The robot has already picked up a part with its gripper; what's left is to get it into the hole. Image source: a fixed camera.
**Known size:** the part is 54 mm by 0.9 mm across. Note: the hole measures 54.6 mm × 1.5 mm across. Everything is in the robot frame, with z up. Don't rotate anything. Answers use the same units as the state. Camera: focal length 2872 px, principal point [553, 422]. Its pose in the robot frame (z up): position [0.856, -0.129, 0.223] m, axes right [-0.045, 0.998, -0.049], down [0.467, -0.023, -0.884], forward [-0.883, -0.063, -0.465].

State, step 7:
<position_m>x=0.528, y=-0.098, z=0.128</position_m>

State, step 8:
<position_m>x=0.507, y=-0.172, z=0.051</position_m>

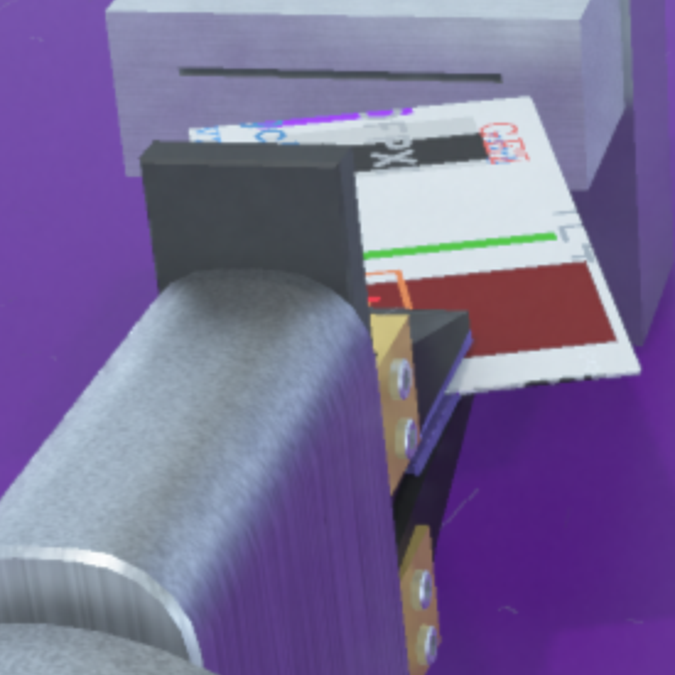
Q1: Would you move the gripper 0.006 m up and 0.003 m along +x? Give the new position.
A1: x=0.510, y=-0.172, z=0.057
